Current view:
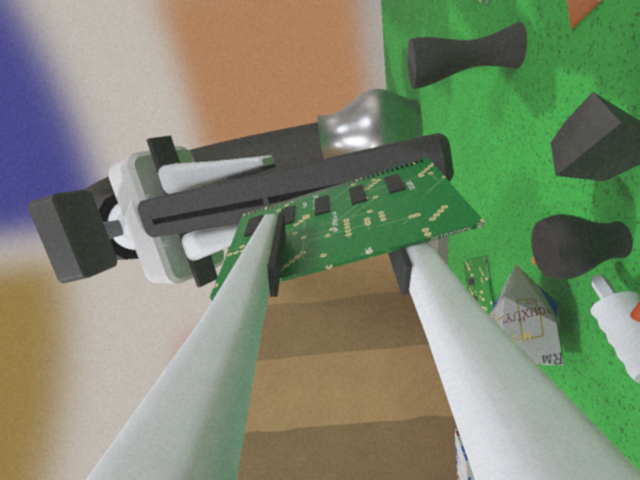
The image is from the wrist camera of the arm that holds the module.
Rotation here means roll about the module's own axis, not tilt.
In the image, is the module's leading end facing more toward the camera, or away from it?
Away

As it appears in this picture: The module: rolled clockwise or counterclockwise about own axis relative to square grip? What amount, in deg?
Counterclockwise, 17.1°
